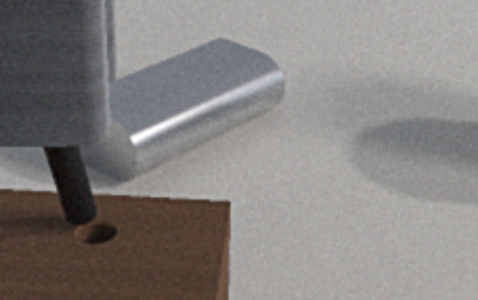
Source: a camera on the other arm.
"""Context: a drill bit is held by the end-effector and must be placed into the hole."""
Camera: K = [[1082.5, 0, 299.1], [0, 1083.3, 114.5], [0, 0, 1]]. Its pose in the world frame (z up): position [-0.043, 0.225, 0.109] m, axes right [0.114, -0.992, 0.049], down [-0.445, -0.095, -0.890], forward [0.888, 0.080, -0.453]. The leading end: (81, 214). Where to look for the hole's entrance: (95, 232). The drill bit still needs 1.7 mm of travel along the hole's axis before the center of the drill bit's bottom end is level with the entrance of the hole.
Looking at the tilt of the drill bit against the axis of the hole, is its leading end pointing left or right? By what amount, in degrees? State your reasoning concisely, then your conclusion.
Leading end at (81, 214)
10 mm back along its center line: (68, 172)
If it were straight, that would be at (78, 155)
The difference has a component of 10.4 px left
At about 7.19 px/mm, that's 10.4 / 7.19 = 1.4 mm
Its top leans asin(1.4 / 10) = 8° that way, so its leading end points right
So: 8 deg right
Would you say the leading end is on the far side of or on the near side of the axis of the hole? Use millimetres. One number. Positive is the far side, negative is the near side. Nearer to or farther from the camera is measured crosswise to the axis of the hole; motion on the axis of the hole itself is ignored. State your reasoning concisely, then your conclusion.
Leading end at (81, 214), hole at (95, 232)
Gap along the axis ≈ 1.7 mm
Pushed straight in, it lands at (82, 224)
Its miss has a component of 8.6 px to the far side
Scale that way ≈ 3.69 px/mm
Offset = 8.6 / 3.69 = 2.3 mm
So: 2.3
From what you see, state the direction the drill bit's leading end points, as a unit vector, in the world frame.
[0.37, -0.03, -0.93]
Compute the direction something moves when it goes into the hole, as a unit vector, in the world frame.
[0.00, 0.00, -1.00]
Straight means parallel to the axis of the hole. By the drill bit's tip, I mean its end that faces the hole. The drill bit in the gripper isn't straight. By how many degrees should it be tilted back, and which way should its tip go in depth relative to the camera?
20°, tip toward the camera
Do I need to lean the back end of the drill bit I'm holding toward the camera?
No.
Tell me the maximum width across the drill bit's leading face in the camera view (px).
26
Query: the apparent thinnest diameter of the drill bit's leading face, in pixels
20
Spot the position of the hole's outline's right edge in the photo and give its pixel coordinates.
(114, 231)
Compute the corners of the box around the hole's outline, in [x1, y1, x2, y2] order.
[77, 222, 114, 242]
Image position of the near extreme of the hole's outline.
(96, 242)
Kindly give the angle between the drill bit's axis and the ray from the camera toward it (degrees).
39
